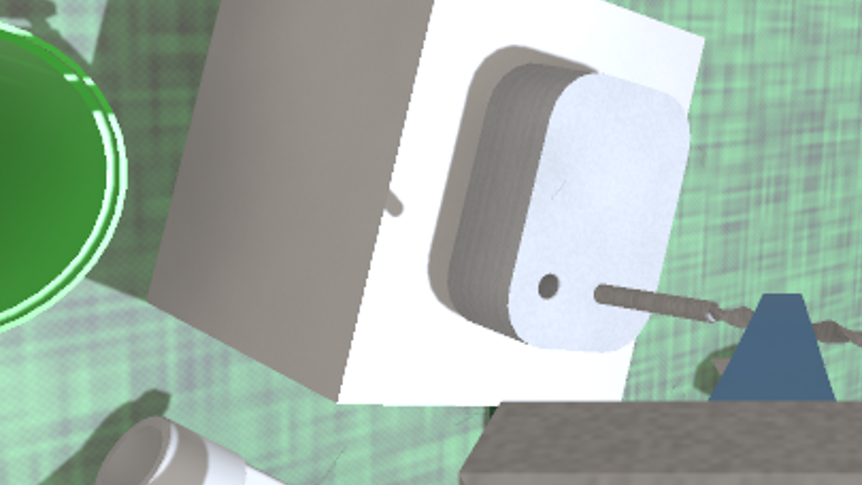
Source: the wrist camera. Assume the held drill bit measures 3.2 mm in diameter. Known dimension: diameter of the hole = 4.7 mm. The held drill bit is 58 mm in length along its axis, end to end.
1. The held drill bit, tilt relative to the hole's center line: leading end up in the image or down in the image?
down
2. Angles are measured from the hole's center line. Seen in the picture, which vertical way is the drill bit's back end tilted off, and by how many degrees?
Up, 6°
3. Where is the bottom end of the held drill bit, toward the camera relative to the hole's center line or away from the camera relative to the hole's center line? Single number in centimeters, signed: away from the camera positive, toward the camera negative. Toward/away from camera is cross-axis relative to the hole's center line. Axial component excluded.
-1.07
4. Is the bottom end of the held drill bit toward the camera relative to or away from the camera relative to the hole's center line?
toward
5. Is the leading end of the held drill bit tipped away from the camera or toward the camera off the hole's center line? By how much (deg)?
away, 3°
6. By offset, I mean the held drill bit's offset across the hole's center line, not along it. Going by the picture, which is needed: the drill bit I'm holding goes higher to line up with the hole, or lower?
lower
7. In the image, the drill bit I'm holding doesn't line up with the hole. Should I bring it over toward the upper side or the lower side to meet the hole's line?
lower
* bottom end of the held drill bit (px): (600, 293)
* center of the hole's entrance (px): (549, 286)
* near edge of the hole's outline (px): (539, 283)
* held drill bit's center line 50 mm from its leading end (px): (838, 333)
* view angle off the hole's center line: 41°
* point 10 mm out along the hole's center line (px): (584, 298)
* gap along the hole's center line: 2.48 cm
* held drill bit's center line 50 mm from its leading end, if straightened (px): (839, 373)
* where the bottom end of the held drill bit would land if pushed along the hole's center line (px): (508, 263)
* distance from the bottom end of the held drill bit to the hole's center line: 1.08 cm
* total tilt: 6°
